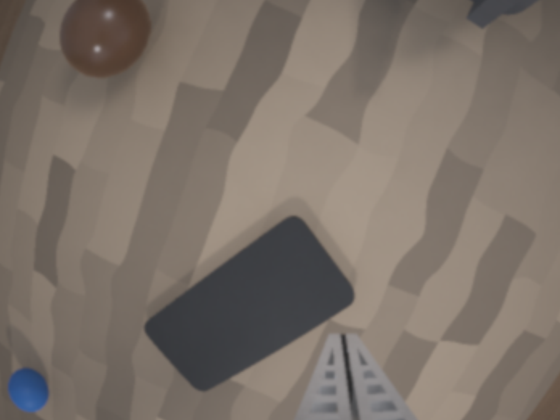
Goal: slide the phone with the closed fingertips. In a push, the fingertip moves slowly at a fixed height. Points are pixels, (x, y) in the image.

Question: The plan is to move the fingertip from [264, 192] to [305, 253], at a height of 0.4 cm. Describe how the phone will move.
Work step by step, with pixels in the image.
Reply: In the image, it goes mostly down.
The center of mass is at [241, 314].
The push's line passes right of the center of mass.
Pushing down, right of the center of mass, turns it clockwise.
Answer: It slides, and turns clockwise by about 20° (seen from above).
